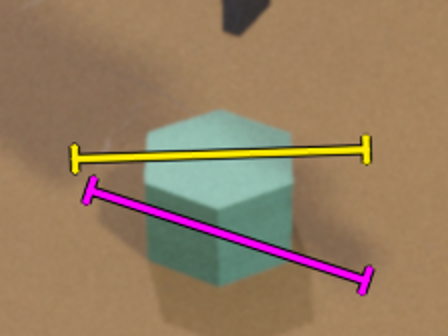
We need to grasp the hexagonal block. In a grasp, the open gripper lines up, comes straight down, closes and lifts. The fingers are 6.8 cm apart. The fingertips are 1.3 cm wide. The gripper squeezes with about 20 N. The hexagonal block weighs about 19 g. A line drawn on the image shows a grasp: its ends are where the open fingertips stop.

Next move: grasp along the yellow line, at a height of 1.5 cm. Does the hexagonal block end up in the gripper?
Yes.
